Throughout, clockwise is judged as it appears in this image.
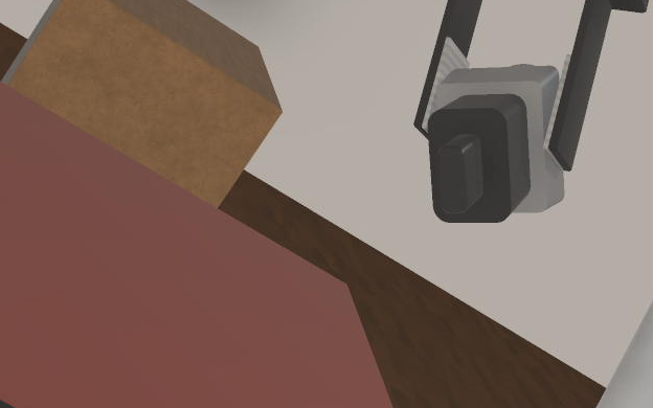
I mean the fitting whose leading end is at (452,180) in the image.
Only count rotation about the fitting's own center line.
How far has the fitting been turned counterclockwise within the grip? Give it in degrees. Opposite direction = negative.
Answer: 9
